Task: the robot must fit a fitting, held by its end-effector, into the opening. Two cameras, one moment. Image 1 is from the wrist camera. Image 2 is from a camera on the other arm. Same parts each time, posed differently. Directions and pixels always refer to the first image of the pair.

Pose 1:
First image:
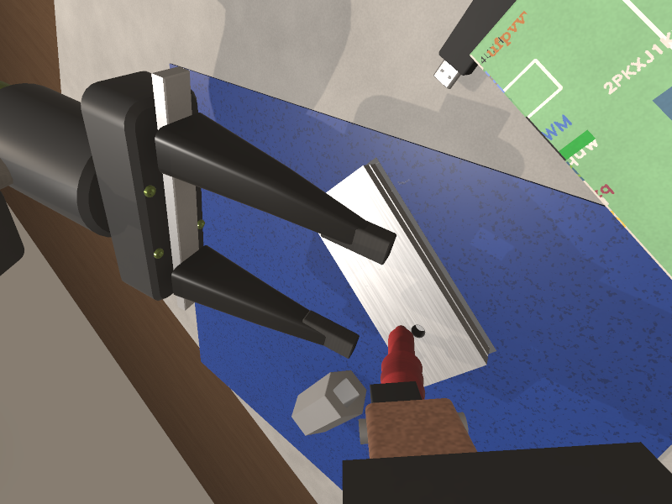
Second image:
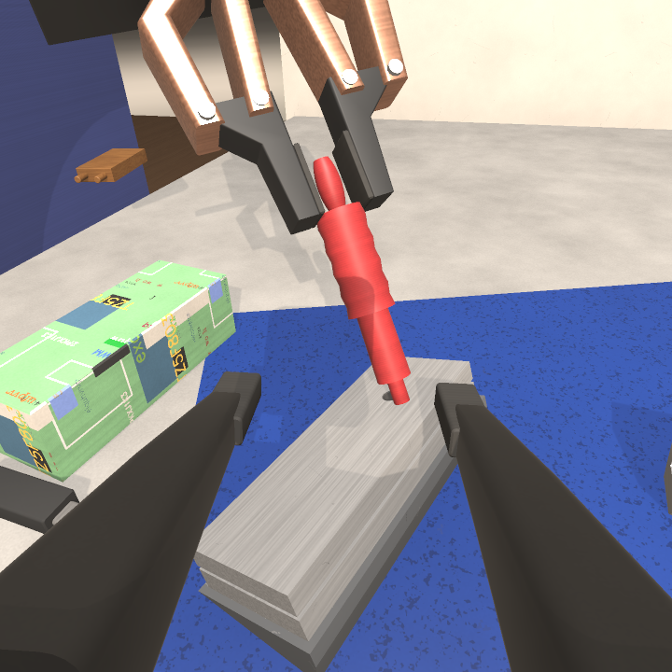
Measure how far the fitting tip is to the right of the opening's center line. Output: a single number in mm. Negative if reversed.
-7
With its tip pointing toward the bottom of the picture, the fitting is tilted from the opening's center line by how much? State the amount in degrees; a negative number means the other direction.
-2
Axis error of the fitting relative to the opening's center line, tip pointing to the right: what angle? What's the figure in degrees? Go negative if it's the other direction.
-16
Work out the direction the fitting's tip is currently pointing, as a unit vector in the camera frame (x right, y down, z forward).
[0.16, -0.29, 0.95]

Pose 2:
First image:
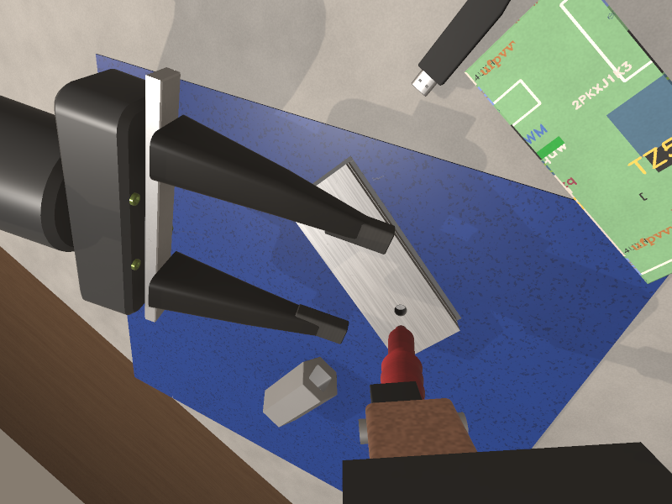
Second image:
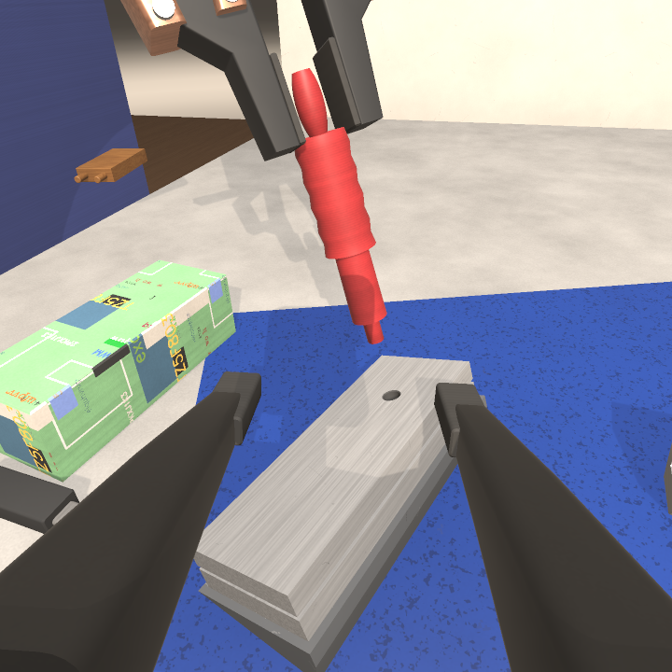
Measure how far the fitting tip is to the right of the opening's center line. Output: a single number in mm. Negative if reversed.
0
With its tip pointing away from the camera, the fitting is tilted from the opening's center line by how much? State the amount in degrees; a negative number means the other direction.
0
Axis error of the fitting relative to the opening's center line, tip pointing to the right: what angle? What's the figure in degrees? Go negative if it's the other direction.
0
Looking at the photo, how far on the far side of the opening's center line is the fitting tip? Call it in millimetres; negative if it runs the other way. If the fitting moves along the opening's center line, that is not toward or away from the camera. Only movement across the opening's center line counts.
0
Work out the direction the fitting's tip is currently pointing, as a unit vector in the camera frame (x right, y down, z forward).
[0.16, -0.29, 0.95]

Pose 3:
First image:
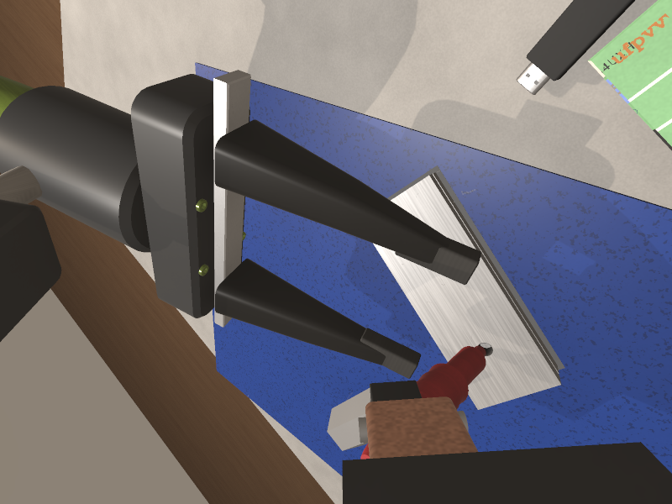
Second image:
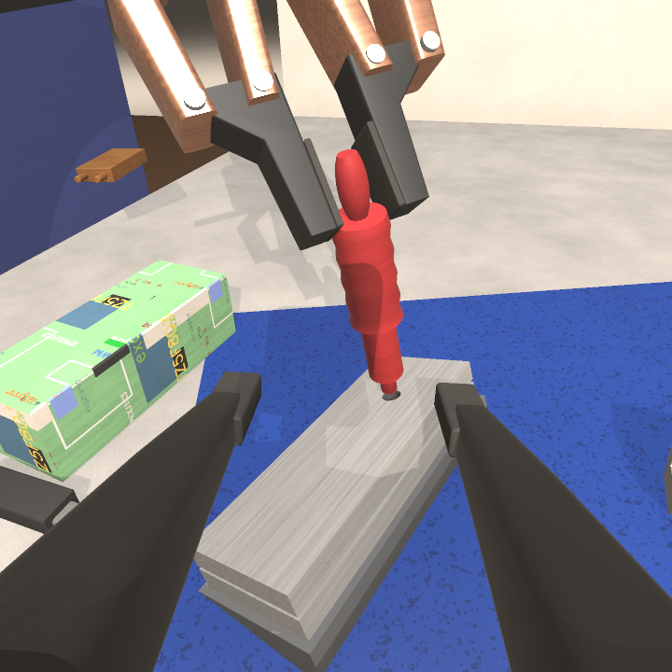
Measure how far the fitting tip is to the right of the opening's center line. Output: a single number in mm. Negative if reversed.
-2
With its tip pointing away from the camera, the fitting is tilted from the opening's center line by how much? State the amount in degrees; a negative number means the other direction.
1
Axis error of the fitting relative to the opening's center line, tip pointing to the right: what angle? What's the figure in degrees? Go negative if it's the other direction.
17
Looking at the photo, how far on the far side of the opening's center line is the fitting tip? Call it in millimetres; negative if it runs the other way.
-1
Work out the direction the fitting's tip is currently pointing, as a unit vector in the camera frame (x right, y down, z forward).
[0.65, -0.19, 0.73]

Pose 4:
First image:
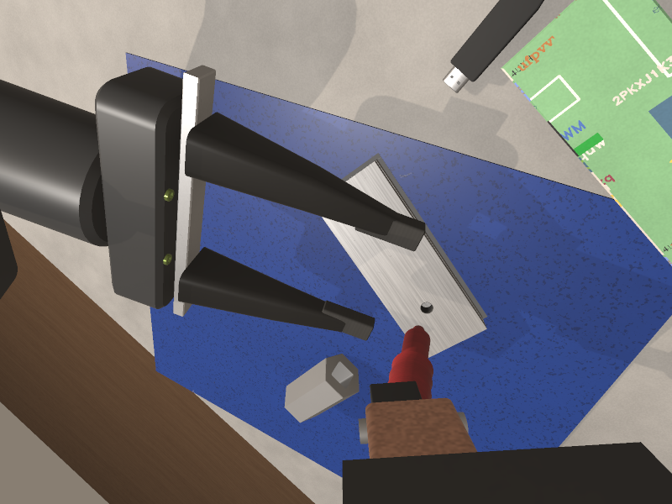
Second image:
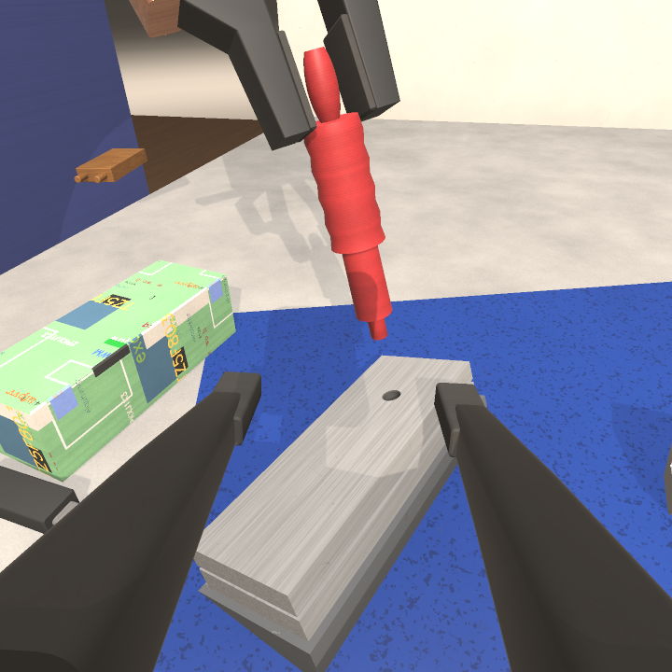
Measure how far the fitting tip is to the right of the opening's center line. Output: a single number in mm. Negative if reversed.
-4
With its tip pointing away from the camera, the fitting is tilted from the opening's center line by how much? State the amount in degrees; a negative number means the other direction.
0
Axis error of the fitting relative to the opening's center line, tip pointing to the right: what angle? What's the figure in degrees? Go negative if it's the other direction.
6
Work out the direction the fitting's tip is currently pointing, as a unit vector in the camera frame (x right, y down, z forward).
[0.28, -0.29, 0.91]
